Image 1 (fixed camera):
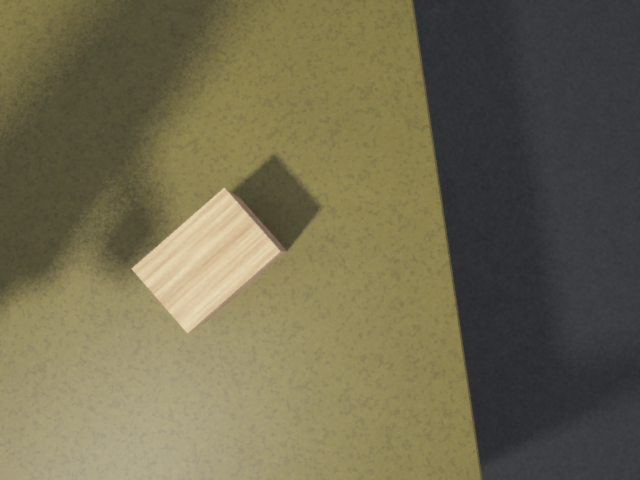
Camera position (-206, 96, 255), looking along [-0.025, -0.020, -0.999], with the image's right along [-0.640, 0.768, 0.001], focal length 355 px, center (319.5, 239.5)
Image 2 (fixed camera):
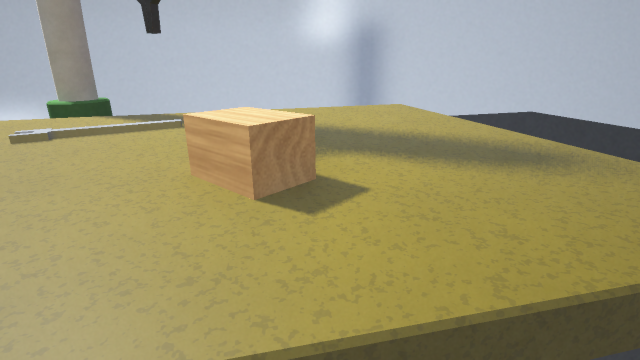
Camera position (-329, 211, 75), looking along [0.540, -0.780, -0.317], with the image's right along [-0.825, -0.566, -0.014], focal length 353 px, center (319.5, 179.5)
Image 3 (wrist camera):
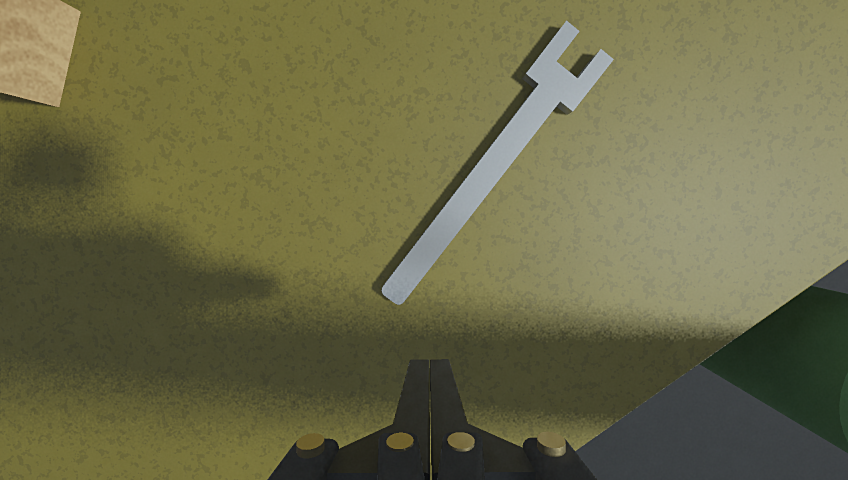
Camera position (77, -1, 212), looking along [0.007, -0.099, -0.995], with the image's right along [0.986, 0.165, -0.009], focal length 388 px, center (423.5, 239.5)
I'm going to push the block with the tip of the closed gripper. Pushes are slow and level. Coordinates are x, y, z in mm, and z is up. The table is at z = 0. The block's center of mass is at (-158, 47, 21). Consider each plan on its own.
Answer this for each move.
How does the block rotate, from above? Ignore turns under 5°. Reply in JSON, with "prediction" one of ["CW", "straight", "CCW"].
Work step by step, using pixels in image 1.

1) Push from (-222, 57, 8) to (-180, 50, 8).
Center of mass: (216, 259)
Path: (291, 197) to (245, 237)
The line of the push goes through the center of mass.
That leaves almost no lever to turn it.
Answer: {"prediction": "straight"}

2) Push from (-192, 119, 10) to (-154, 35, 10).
Center of mass: (216, 259)
Path: (332, 287) to (204, 252)
Looking along the push, its line passes 1 mm right of the center of mass.
The fingertip meets that side 33° from head-on, so it slides along it, and the force ends up right of the center of mass.
That turns it counterclockwise.
Answer: {"prediction": "CCW"}
